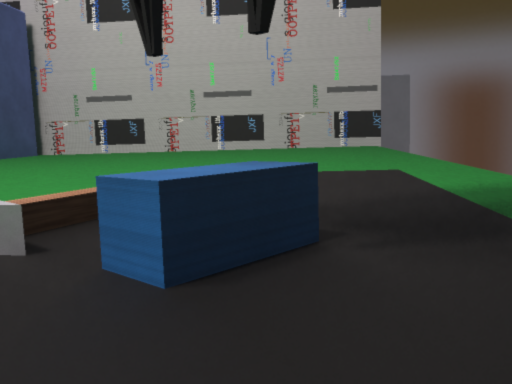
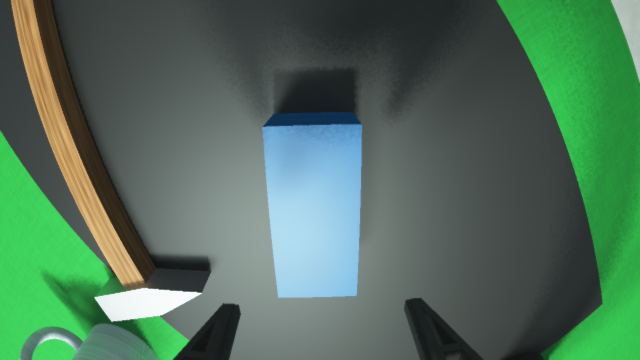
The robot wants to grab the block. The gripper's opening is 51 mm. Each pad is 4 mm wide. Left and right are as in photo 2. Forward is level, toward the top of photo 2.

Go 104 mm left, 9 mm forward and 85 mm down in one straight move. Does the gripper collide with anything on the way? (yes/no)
yes
